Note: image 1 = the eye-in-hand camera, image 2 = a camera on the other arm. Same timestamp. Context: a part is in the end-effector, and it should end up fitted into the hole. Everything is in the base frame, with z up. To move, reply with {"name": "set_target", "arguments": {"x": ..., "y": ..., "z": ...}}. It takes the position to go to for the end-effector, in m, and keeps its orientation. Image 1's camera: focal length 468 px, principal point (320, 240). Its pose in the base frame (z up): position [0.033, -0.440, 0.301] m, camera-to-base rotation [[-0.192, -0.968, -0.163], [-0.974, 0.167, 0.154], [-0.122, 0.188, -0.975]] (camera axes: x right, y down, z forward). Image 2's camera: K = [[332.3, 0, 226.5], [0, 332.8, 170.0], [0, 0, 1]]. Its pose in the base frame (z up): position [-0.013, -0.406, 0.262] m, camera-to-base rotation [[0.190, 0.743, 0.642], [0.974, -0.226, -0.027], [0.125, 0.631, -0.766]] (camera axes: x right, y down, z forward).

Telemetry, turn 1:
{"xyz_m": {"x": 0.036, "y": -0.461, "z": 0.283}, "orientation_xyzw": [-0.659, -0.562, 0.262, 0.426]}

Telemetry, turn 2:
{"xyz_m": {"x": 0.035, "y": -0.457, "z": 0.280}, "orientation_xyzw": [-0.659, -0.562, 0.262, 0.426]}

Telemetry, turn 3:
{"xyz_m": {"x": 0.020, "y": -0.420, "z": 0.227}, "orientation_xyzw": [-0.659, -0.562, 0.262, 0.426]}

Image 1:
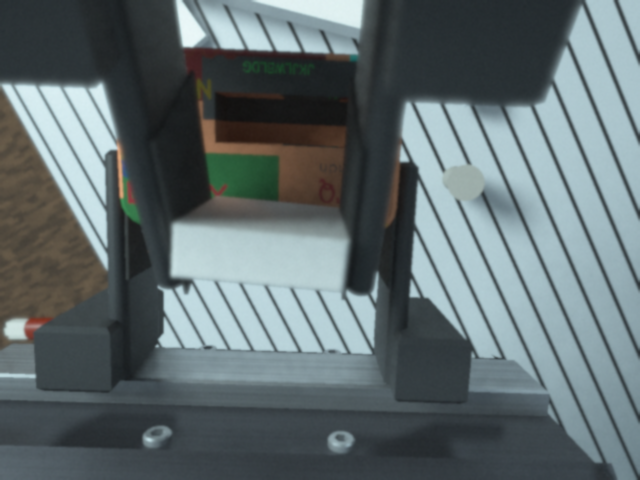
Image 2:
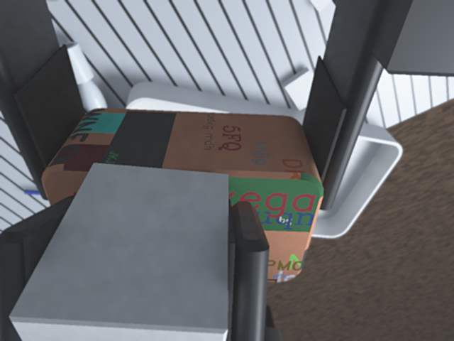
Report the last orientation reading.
[-0.659, -0.562, 0.262, 0.426]
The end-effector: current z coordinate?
0.227
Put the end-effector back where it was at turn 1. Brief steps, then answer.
Now at {"x": 0.020, "y": -0.420, "z": 0.227}
Move by {"x": 0.016, "y": -0.041, "z": 0.056}
x: 0.020 + 0.016 = 0.036
y: -0.420 - 0.041 = -0.461
z: 0.227 + 0.056 = 0.283
Answer: {"name": "set_target", "arguments": {"x": 0.036, "y": -0.461, "z": 0.283}}
